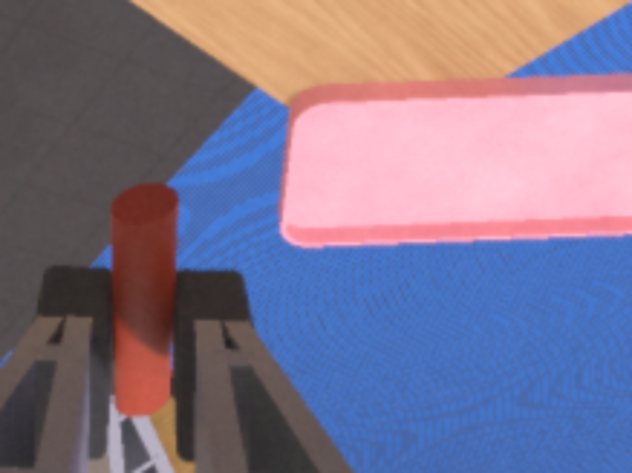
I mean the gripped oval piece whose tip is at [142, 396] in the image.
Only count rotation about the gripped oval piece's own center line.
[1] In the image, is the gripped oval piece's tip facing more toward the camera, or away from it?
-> away
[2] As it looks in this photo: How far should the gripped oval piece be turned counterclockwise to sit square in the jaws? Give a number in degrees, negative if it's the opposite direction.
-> -17
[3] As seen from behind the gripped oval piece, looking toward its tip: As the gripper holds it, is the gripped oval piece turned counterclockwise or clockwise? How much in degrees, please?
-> counterclockwise, 17°
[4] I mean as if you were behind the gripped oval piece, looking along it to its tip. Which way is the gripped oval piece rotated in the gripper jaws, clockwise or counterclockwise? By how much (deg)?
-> counterclockwise, 17°
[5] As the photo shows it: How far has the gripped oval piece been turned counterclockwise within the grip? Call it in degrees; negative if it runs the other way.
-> 17
